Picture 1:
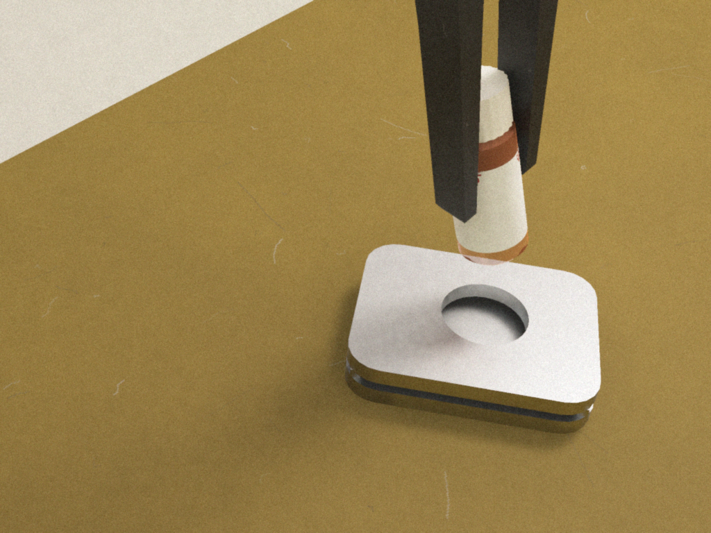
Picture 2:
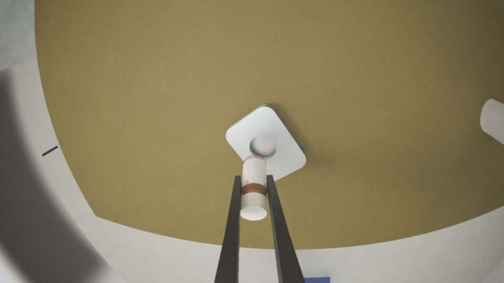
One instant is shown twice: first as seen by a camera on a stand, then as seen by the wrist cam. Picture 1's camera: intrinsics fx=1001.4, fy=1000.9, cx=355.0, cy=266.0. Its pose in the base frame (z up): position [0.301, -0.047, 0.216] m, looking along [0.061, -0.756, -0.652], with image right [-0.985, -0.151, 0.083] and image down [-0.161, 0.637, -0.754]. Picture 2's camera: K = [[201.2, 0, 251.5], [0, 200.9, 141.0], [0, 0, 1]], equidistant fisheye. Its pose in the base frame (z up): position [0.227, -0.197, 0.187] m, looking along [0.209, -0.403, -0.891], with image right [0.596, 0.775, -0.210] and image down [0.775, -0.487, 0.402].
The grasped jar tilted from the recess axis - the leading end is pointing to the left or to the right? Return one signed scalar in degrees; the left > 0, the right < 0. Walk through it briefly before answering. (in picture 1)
Leading end at [493, 247]
30 mm back along its center line: [481, 161]
If it were straight, that would be at [513, 162]
The difference has a component of 30.9 px to the left
At about 3.72 px/mm, that's 30.9 / 3.72 = 8.3 mm
Its rear end leans asin(8.3 / 30) = 16° that way, so its leading end points to the right
Answer: -16
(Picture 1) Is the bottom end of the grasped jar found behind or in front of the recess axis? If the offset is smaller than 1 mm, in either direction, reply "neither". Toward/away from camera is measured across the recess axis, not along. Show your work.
Picture 1: leading end at [493, 247], recess at [485, 313]
Picture 2: leading end at [254, 162], recess at [262, 147]
Let g be the gap along the axis, d the offset away from picture 1's camera, and s the offset to the right in picture 1
s ≈ -1.8 mm
In picture 1 it looks 19.2 mm out along the axis: 0.74 g + 0.67 d = 19.2
In picture 2 it looks -1.9 mm across the axis (right is positive): -0.65 d - 0.76 s = -1.9
Solving: g = 21.4 mm, d = 5.0 mm
Answer: behind
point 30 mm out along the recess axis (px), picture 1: [503, 236]
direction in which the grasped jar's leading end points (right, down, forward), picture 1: [0.20, 0.76, 0.61]
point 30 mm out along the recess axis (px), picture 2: [256, 163]
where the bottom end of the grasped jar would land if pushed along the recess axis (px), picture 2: [259, 151]
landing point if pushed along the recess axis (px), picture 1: [481, 301]
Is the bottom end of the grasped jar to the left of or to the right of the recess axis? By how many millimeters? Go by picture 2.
1.8 mm left
